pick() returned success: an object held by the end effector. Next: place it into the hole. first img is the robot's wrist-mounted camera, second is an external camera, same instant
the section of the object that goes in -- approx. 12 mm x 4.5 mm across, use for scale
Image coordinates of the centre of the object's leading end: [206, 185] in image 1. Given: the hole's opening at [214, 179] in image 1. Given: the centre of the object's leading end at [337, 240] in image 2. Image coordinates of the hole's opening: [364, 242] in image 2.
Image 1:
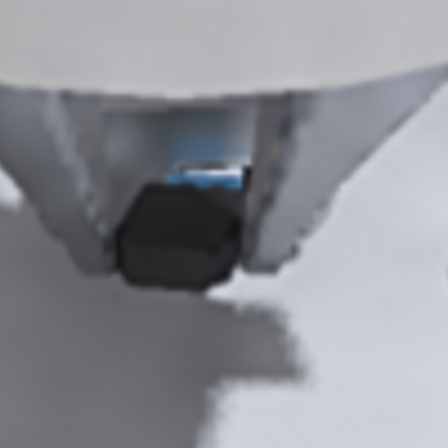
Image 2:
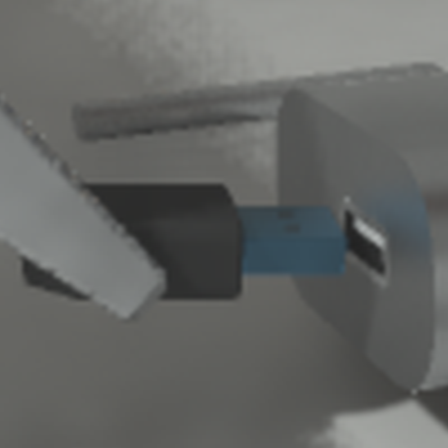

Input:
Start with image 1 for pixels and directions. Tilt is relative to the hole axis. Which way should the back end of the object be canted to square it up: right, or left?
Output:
It should be canted right.
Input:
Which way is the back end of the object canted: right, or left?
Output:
It's canted left.
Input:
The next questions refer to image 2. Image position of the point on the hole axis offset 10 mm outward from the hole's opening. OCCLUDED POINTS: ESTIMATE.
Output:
[281, 253]
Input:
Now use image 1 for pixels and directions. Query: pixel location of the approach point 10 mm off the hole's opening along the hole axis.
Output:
[216, 203]
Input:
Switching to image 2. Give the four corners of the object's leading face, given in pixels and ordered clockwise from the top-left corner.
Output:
[330, 206], [347, 238], [345, 276], [328, 243]
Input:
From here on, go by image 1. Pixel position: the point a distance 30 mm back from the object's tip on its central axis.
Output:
[173, 253]
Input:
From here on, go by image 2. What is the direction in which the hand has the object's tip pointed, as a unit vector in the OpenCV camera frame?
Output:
[0.98, -0.01, 0.20]
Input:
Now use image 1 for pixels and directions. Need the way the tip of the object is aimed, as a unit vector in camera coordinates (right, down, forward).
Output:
[0.18, -0.40, 0.90]
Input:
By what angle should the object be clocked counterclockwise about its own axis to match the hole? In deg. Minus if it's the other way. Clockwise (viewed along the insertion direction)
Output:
2
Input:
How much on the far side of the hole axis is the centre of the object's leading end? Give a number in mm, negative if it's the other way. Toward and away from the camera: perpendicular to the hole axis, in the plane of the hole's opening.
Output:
0
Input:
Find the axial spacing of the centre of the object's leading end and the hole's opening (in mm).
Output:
3 mm
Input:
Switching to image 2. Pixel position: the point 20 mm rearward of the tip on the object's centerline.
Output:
[162, 240]
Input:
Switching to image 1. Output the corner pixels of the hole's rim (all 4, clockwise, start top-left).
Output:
[178, 167], [250, 165], [250, 191], [179, 193]
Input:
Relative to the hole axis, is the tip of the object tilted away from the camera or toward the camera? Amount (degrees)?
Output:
away, 5°
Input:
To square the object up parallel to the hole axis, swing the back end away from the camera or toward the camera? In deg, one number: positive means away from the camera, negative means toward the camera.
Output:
5
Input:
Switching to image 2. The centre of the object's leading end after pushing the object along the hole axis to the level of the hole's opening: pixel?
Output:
[360, 237]
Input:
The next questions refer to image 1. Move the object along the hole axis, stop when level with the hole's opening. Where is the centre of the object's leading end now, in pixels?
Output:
[206, 178]
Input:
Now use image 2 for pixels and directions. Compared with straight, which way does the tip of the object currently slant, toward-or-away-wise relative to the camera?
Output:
Toward the camera
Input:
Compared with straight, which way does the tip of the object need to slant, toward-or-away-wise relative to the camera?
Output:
Away from the camera
